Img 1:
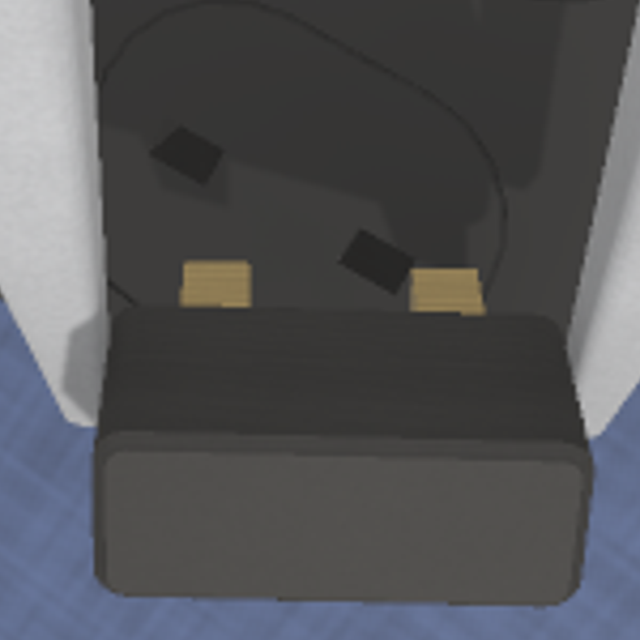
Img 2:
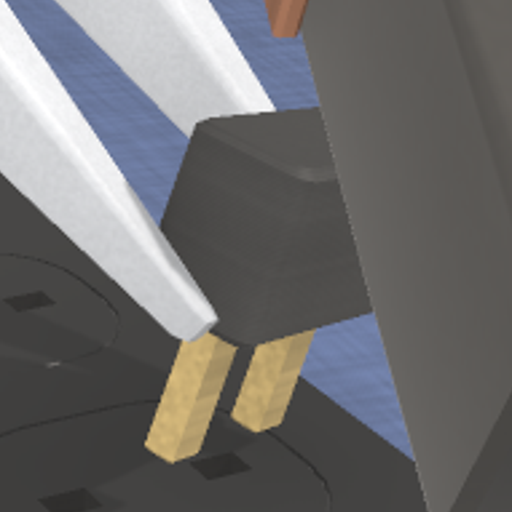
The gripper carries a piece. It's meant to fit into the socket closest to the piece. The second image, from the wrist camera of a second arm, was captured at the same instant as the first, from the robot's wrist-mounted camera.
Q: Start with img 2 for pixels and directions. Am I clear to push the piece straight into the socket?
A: No. Tilt the piece's tail end 15° left and 8° toward the camera, pivoting on its leading end. Twist it 24° clockwise, as seen from its tail end. Move the piece 7.7 mm left and 3.2 mm toward the camera. Then push it straight in.
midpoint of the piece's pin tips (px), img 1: (329, 281)
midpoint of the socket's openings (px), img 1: (280, 206)
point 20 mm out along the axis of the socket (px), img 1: (228, 267)
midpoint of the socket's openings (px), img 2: (146, 484)
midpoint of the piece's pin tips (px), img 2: (213, 437)
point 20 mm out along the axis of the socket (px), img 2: (155, 340)
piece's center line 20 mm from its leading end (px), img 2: (266, 294)
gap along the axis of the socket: 5.8 mm
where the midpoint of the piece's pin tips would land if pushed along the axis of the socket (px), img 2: (210, 478)
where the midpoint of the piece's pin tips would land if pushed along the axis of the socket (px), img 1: (342, 263)
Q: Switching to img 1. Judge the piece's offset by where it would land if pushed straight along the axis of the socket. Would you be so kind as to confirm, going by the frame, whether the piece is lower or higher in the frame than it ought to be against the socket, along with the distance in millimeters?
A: Lower, 5.5 mm
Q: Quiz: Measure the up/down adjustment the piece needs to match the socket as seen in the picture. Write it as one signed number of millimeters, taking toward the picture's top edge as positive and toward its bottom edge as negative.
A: +5.5 mm
